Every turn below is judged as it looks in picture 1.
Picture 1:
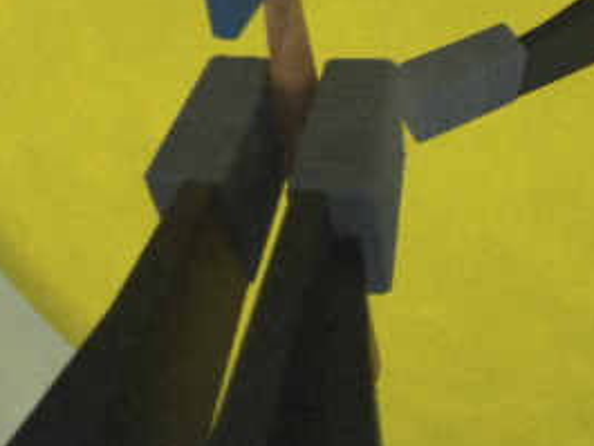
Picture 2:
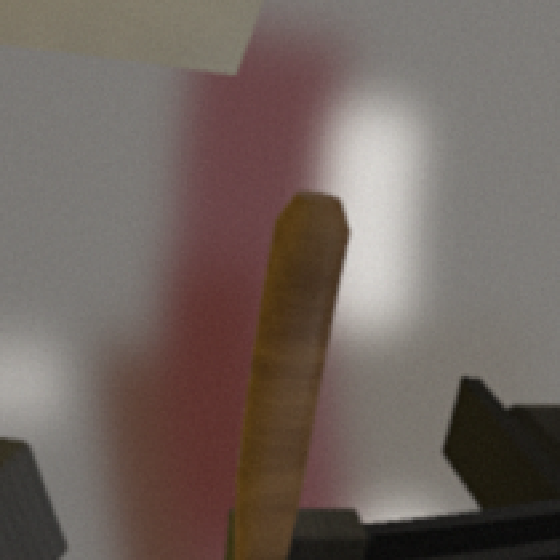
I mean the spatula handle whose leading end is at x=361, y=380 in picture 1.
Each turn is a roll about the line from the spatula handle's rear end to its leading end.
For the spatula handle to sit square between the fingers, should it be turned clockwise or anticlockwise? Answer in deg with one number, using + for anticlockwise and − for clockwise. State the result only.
+5
